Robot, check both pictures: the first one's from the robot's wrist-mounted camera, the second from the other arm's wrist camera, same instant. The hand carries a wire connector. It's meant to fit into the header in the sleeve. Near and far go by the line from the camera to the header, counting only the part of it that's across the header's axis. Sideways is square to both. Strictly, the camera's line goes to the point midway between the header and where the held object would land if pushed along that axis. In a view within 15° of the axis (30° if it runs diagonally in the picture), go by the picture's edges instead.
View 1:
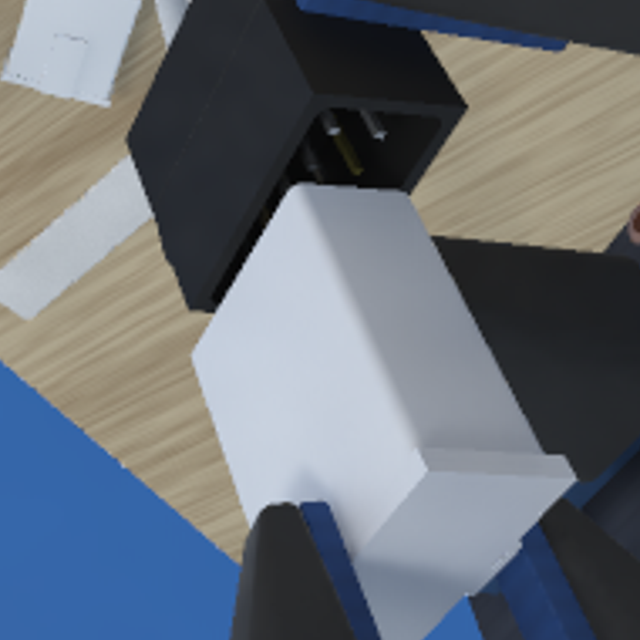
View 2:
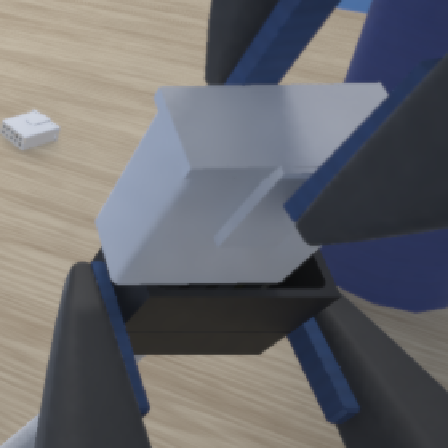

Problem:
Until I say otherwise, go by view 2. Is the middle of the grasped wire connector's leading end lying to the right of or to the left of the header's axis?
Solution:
left
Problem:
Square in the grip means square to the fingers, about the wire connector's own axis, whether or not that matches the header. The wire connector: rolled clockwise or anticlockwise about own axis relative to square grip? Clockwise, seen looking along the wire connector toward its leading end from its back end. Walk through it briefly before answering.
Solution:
Across its leading end, its midline runs from (173, 216) to (198, 284)
Square in the fingers, that would run from (169, 216) to (203, 283)
So it's rolled about 8° clockwise
Final answer: clockwise
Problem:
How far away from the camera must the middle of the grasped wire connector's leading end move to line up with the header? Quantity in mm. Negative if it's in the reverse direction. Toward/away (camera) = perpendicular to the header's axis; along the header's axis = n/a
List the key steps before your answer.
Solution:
View 2: leading end at (185, 249), header at (228, 252)
View 1: leading end at (293, 278), header at (320, 215)
Let g be the gap along the axis, d the offset away from view 2's camera, and s the offset to the right in view 2
s ≈ -4.4 mm
In view 2 it looks -3.4 mm out along the axis: 0.63 g + 0.78 d + 0.02 s = -3.4
In view 1 it looks 4.3 mm out along the axis: 0.77 g - 0.63 d = 4.3
Solving: g = 1.3 mm, d = -5.3 mm
Final answer: +5.3
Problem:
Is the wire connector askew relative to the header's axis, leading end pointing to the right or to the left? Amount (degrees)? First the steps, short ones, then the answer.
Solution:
Leading end at (185, 249)
20 mm back along its center line: (249, 172)
If it were straight, that would be at (252, 172)
The difference has a component of 2.7 px to the left
At about 9.21 px/mm, that's 2.7 / 9.21 = 0.3 mm
Its back end leans asin(0.3 / 20) = 1° that way, so its leading end points to the right
Final answer: right, 1 degree
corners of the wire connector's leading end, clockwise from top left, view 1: (291, 180), (412, 189), (294, 365), (186, 358)
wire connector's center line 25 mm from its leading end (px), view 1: (394, 517)
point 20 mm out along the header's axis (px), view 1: (407, 397)
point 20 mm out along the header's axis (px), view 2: (302, 177)
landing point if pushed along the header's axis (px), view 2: (182, 253)
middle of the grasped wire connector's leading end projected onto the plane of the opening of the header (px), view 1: (288, 268)
